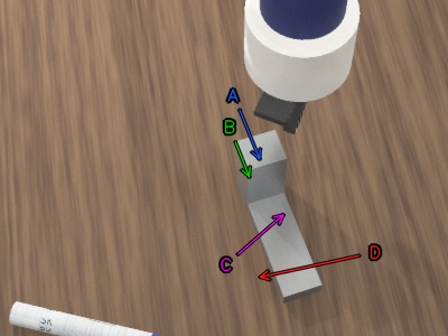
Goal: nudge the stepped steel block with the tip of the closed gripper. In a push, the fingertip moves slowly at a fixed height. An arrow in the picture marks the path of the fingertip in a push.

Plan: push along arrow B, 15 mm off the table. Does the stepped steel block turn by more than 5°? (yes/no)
no
